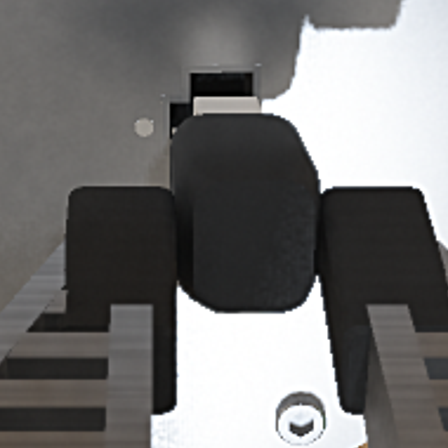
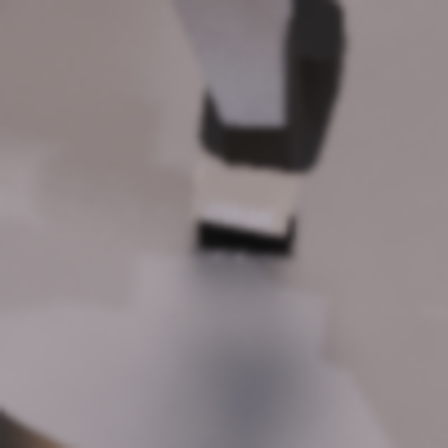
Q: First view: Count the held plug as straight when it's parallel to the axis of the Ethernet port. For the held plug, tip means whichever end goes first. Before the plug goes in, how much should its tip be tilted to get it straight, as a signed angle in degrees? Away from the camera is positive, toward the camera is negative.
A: -7°
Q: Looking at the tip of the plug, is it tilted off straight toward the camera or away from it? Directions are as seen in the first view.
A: Away
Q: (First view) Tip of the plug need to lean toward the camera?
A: Yes
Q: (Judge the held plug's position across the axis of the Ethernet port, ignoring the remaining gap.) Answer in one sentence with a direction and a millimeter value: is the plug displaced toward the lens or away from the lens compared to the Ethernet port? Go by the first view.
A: It is displaced 1.1 mm away from the lens.
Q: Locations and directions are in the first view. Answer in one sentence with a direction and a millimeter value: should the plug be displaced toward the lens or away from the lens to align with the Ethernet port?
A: It should be displaced 1.1 mm toward the lens.
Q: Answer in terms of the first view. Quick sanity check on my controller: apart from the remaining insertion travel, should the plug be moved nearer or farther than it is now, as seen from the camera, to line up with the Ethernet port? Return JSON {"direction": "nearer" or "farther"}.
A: {"direction": "nearer"}
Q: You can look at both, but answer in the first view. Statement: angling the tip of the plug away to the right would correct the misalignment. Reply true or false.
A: true
